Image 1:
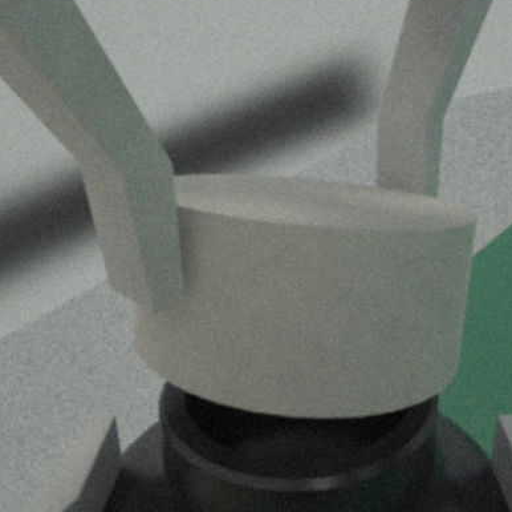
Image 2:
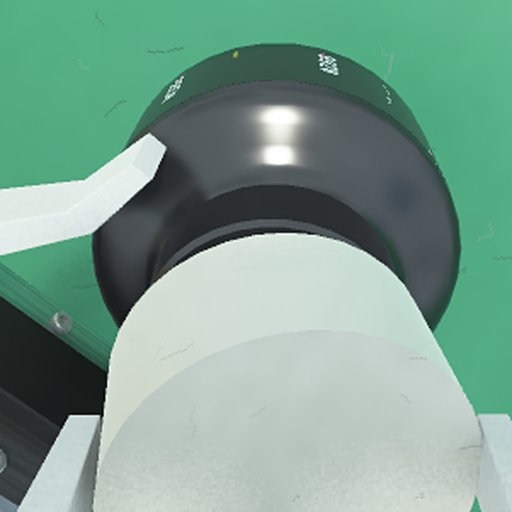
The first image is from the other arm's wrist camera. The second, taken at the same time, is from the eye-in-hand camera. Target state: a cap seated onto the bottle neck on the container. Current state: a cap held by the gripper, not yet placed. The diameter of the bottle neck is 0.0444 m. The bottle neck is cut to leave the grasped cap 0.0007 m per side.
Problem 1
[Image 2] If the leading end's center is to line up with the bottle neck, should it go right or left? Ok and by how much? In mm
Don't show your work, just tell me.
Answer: 0 mm
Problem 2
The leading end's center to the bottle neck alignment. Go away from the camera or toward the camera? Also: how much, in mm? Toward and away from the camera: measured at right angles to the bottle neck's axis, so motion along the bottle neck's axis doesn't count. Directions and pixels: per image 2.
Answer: 0 mm
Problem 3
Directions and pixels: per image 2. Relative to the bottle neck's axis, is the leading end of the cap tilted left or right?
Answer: Left
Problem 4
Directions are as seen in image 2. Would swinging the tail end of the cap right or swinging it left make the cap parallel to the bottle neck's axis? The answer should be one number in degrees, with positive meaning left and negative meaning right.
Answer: 9
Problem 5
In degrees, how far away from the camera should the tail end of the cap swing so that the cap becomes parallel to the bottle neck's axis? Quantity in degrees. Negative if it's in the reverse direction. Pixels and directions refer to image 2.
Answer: 1
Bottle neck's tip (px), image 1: (298, 380)
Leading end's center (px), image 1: (296, 334)
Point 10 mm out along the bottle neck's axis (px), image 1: (297, 324)
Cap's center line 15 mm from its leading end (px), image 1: (305, 241)
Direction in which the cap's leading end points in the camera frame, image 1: [-0.09, 0.99, 0.13]
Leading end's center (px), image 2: (271, 372)
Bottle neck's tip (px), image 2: (273, 338)
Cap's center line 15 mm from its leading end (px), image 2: (286, 448)
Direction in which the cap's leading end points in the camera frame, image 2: [-0.15, -0.33, 0.93]
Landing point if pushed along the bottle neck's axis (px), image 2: (273, 337)
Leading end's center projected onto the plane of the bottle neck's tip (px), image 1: (297, 379)
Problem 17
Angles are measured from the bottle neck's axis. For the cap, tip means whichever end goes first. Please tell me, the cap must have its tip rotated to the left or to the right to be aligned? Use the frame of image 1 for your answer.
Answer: To the right.
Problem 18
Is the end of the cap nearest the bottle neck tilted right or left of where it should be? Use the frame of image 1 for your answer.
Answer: left
